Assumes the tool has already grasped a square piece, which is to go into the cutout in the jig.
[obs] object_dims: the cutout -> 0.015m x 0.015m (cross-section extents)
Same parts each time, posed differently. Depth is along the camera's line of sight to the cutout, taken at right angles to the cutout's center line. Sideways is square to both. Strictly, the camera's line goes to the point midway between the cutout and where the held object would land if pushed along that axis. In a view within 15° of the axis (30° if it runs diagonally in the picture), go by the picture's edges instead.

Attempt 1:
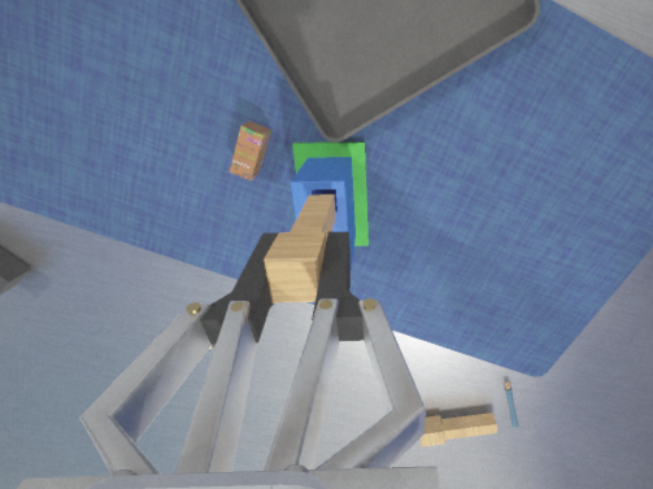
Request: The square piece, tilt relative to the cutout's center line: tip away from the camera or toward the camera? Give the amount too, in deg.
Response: 0°
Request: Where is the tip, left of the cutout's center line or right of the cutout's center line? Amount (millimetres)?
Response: 0.0 mm
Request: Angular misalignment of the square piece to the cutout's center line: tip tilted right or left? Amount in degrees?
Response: 0°
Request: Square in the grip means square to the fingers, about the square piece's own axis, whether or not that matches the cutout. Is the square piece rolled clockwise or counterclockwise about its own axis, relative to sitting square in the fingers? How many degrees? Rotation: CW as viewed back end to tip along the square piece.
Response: 0°
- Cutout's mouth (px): (324, 201)
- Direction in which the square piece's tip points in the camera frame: [-0.02, -0.45, 0.89]
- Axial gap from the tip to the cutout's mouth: 8.2 mm

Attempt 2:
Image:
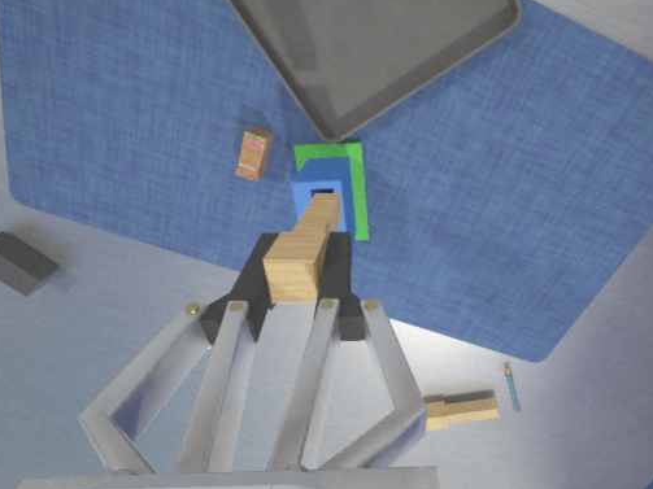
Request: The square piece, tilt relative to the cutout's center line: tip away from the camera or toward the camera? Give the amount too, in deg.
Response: Toward, 1°
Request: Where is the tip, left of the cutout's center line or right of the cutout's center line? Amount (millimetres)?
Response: Right, 4.5 mm
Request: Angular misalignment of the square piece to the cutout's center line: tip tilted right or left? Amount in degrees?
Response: Right, 2°
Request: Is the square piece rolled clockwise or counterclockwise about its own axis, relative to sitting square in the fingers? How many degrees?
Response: 0°
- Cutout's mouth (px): (323, 199)
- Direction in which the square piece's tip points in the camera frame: [0.03, -0.47, 0.88]
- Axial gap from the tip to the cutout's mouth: 25.3 mm

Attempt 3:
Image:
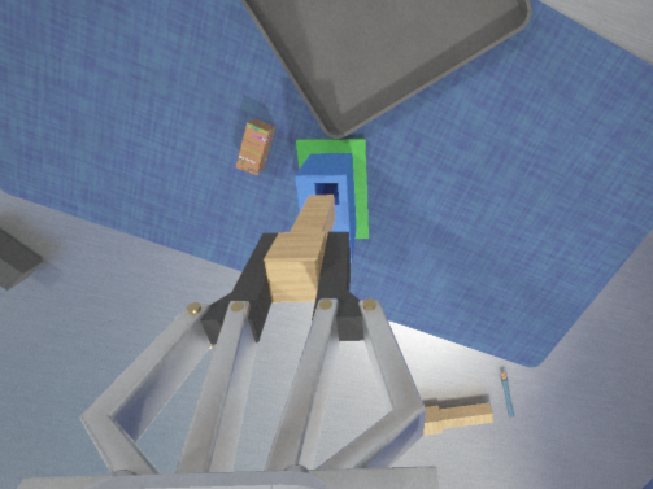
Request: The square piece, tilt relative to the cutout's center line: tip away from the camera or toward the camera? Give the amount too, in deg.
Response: 0°
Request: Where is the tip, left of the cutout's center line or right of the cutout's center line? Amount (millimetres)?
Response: 0.0 mm
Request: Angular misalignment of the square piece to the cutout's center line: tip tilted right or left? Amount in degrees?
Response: 0°
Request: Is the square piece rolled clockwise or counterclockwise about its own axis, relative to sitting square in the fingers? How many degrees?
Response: 0°
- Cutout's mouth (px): (327, 194)
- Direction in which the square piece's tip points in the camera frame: [-0.02, -0.45, 0.89]
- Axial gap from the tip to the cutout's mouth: 21.6 mm

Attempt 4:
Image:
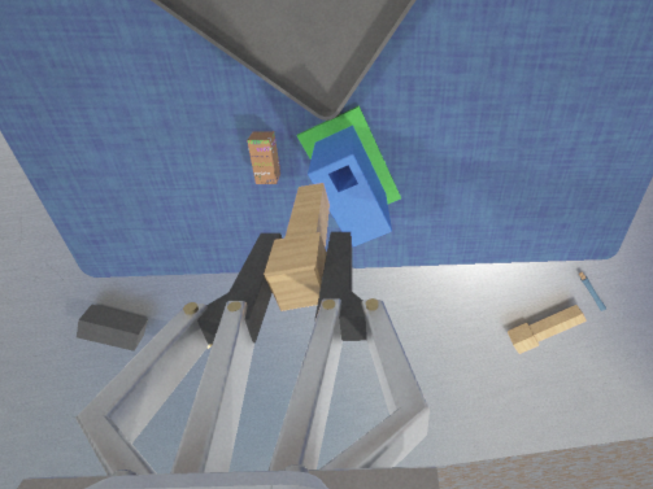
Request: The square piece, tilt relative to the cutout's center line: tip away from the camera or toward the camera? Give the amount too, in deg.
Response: 0°
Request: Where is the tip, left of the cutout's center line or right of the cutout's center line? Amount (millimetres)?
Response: Left, 16.3 mm
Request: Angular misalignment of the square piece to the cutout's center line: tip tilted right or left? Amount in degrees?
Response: 0°
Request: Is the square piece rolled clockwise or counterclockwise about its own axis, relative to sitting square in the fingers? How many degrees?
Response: Counterclockwise, 8°
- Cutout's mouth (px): (343, 179)
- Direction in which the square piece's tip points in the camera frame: [-0.08, -0.57, 0.82]
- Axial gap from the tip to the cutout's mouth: 27.4 mm

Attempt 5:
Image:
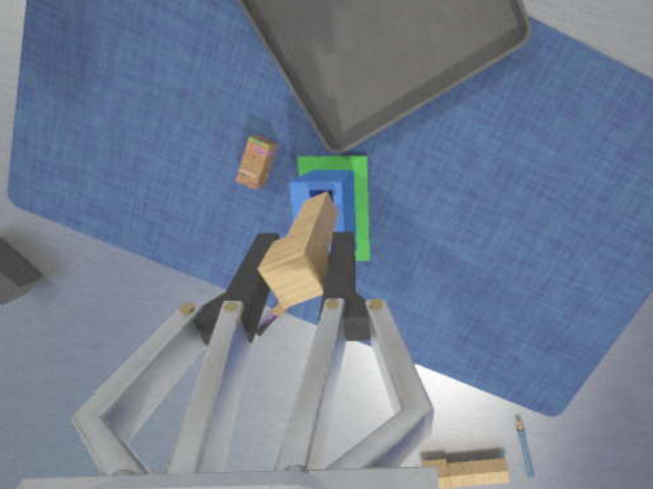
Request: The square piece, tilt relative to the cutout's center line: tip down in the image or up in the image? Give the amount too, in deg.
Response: Up, 9°
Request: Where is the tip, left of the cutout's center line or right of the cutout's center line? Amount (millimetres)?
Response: Right, 2.7 mm
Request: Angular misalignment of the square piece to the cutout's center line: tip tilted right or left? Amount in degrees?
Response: Left, 3°
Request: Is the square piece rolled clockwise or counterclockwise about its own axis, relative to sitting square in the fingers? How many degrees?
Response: Counterclockwise, 22°
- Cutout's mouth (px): (321, 202)
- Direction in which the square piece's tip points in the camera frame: [-0.02, -0.45, 0.89]
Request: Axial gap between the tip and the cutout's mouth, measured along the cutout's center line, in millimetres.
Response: Hard to tell at this size: about 4 to 28 mm. A closer look would help.

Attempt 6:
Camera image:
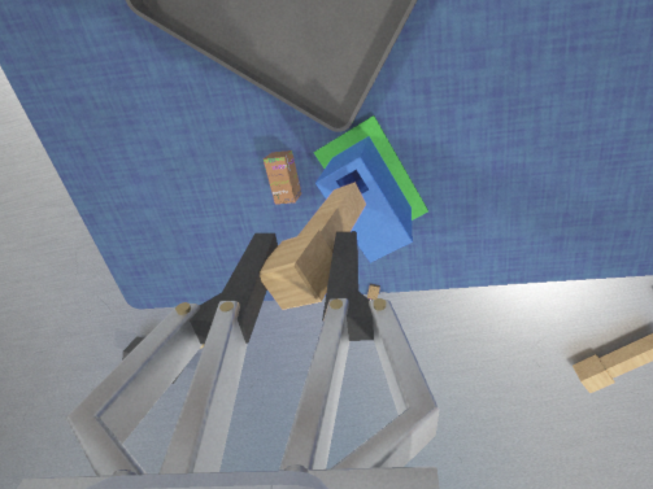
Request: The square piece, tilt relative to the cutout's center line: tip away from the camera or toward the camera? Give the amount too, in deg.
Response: Toward, 10°
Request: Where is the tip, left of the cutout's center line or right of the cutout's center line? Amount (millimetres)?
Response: Right, 1.2 mm
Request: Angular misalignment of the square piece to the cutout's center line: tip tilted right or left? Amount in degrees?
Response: Right, 7°
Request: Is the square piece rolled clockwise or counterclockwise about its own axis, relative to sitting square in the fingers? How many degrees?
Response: Counterclockwise, 24°
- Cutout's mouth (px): (352, 185)
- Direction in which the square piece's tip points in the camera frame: [0.22, -0.55, 0.81]
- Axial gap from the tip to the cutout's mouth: 11.8 mm

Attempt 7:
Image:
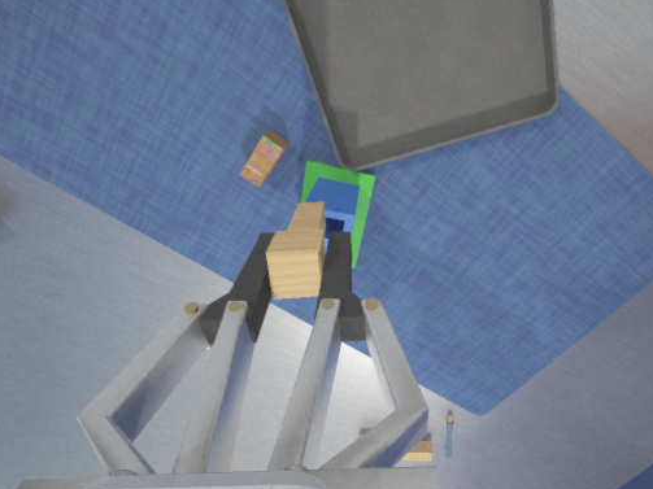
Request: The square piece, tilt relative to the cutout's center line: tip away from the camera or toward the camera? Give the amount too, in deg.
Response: Away, 7°
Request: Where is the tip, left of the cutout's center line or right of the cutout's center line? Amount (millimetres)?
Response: Left, 14.0 mm
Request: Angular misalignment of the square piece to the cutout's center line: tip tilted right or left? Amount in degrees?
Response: Left, 3°
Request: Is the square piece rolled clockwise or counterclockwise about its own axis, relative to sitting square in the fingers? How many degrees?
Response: 0°
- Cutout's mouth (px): (331, 228)
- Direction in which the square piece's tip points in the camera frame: [-0.11, -0.37, 0.92]
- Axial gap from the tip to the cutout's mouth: 10.5 mm

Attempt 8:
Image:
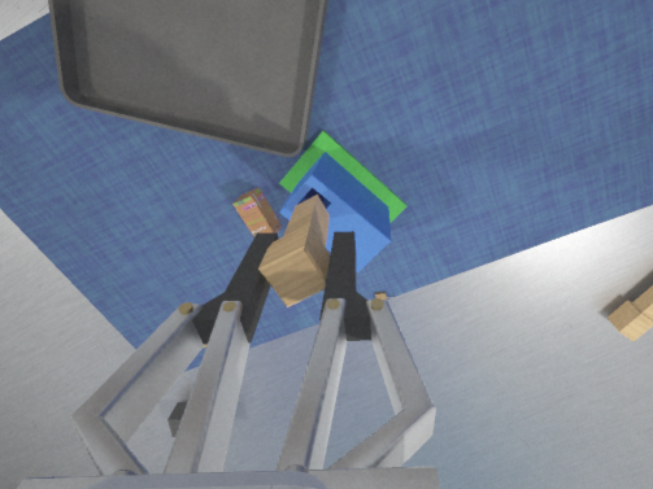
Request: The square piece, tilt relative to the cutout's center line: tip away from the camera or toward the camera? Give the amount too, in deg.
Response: Away, 5°
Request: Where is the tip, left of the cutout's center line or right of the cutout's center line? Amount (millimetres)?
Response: Right, 0.7 mm
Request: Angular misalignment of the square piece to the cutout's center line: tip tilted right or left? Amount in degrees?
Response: Left, 3°
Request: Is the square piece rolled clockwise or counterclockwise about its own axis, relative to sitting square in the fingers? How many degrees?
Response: Counterclockwise, 25°
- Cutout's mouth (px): (314, 203)
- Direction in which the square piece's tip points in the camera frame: [-0.10, -0.41, 0.91]
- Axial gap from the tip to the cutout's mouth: 5.7 mm
